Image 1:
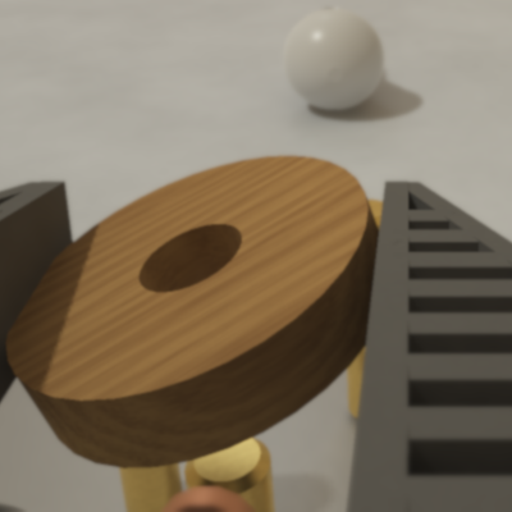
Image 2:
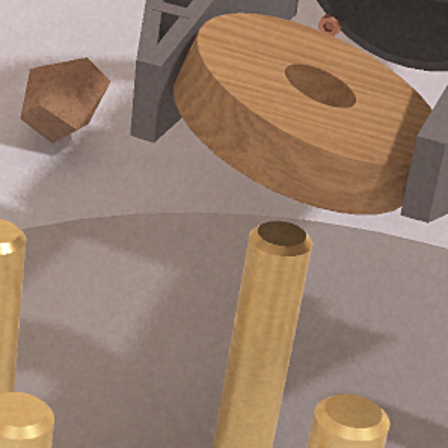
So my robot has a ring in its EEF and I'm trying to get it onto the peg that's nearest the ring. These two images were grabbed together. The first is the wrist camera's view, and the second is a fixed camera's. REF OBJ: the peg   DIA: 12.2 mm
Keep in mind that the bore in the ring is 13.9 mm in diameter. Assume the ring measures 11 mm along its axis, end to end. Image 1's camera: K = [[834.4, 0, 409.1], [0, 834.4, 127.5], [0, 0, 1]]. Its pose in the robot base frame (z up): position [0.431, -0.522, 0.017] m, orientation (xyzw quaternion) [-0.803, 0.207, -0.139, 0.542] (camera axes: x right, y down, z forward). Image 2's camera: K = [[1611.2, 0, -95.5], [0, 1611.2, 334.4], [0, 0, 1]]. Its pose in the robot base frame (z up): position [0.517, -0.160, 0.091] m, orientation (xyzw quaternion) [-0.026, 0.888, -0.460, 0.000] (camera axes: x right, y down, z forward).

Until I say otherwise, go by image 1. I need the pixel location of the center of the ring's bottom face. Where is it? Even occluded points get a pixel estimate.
(222, 320)
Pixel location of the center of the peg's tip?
(227, 456)
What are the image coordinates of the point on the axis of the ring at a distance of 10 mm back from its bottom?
(193, 262)
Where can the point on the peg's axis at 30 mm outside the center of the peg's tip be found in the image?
(208, 275)
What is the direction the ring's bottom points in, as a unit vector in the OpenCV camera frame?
[0.27, 0.85, 0.45]
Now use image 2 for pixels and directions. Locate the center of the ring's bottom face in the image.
(293, 135)
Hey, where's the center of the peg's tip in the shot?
(281, 233)
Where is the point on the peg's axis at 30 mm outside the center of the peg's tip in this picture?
(308, 92)
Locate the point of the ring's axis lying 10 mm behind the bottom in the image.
(318, 90)
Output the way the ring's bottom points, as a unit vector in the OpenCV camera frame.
[-0.30, 0.74, 0.60]
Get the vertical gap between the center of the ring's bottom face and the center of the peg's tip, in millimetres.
21.9
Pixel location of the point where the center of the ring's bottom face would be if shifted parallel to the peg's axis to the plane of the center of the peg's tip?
(274, 236)
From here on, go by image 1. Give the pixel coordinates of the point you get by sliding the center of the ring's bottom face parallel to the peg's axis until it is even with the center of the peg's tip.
(235, 447)
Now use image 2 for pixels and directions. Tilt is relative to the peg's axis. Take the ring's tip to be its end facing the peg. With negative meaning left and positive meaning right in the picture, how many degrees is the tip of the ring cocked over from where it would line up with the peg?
-17°
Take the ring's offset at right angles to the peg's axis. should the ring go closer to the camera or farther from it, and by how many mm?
farther from the camera, 1.6 mm
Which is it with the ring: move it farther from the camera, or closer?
Move it farther from the camera, 1.6 mm.
